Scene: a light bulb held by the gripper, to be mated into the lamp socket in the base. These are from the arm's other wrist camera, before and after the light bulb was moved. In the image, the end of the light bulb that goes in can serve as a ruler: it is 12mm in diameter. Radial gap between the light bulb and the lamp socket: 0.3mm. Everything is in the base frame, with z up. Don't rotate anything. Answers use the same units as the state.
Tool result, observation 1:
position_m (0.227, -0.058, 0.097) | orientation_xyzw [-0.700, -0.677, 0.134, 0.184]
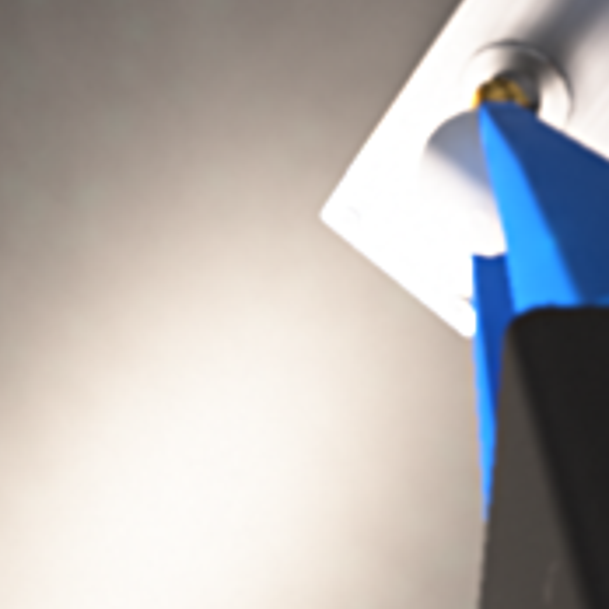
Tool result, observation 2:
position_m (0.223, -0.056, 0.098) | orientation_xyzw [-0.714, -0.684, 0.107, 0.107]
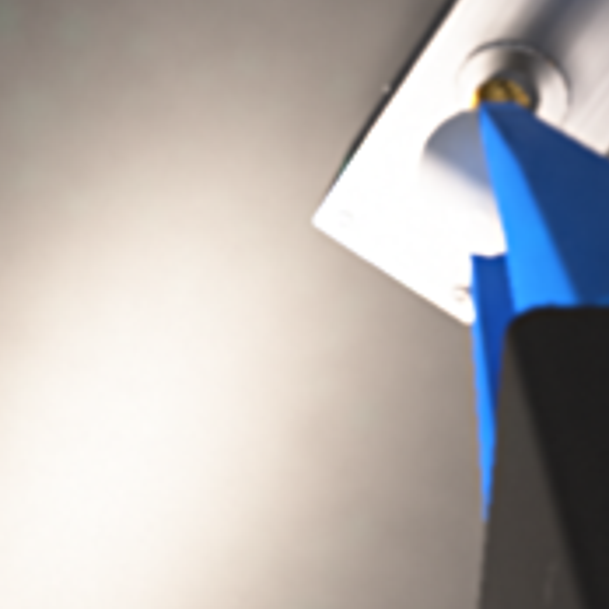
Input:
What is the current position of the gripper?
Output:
(0.223, -0.056, 0.098)
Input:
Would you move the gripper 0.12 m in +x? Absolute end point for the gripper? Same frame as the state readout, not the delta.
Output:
(0.343, -0.056, 0.098)
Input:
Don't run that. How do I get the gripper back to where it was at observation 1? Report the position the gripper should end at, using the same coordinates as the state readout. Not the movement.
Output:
(0.227, -0.058, 0.097)
